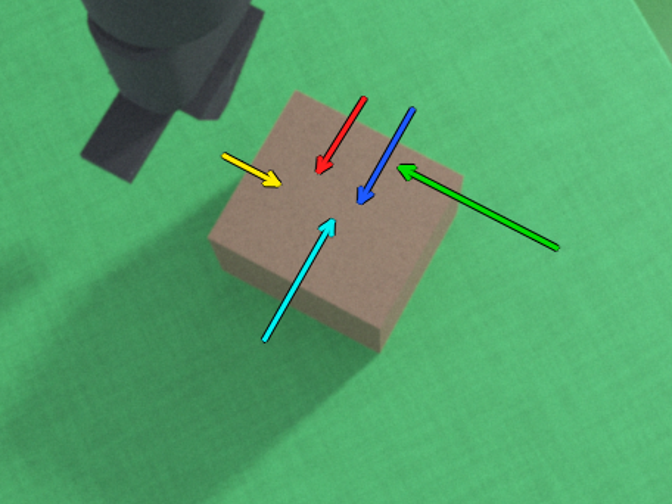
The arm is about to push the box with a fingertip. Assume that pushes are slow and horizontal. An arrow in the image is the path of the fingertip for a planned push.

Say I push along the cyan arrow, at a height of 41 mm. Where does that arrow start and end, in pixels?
From (264, 339) to (332, 221)

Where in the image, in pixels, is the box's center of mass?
(338, 224)

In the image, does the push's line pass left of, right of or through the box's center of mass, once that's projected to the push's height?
Through it

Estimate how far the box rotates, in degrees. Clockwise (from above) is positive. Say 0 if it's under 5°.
0
